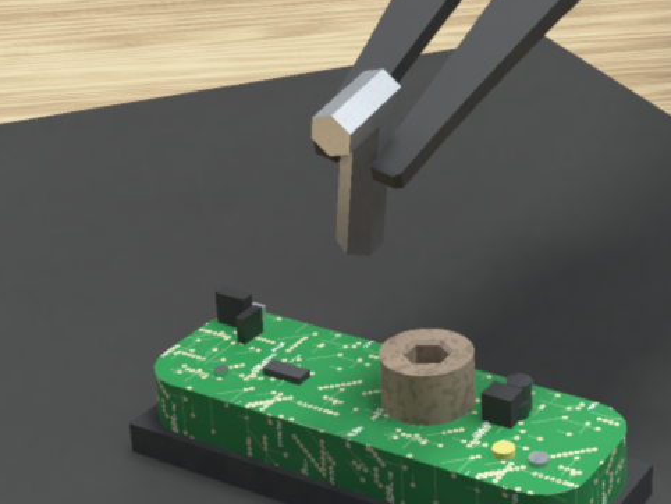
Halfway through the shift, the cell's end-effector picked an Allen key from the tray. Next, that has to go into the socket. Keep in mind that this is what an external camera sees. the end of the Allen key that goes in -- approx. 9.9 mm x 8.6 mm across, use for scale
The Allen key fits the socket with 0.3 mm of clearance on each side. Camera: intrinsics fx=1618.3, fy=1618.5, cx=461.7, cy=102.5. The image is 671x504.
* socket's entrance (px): (426, 351)
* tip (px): (359, 243)
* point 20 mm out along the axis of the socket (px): (423, 273)
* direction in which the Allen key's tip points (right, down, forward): [-0.09, 0.79, 0.61]
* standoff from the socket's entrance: 37.0 mm
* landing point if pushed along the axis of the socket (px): (367, 395)
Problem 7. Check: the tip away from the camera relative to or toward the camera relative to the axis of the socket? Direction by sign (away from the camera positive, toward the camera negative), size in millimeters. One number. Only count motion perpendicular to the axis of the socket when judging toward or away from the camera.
-18.0
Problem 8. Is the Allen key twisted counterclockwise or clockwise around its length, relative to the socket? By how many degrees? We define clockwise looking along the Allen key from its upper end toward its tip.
counterclockwise, 0.7°
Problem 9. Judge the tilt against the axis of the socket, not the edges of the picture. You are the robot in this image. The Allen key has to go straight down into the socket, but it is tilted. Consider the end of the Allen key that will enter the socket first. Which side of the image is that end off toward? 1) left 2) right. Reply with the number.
1
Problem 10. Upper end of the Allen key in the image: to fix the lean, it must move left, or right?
left
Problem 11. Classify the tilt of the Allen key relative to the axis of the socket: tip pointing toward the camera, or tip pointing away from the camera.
away
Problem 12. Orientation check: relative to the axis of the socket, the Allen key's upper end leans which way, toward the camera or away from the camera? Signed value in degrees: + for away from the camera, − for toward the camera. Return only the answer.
-17.4
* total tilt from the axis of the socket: 18.2°
